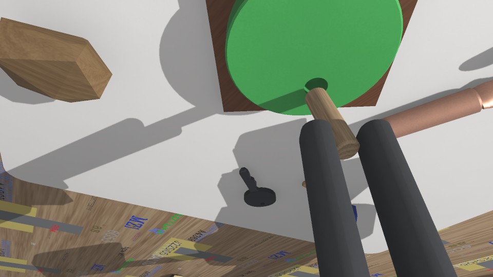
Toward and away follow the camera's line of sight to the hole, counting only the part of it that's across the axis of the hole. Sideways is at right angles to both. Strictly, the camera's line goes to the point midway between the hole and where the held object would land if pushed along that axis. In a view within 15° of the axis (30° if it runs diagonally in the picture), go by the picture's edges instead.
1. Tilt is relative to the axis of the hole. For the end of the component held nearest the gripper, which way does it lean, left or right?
right
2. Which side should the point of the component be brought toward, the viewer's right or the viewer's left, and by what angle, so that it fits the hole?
The viewer's right, 11°
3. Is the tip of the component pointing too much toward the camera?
No
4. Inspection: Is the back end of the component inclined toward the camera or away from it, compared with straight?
The back end is inclined 3° toward the camera.
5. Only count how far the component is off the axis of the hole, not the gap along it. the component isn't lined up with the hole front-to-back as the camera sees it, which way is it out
back, away from the camera
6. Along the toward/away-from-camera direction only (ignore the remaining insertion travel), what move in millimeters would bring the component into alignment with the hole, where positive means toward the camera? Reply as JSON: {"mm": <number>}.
{"mm": 2.9}
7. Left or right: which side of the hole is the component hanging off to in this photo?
left
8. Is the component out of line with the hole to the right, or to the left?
left
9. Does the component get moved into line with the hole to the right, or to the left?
right
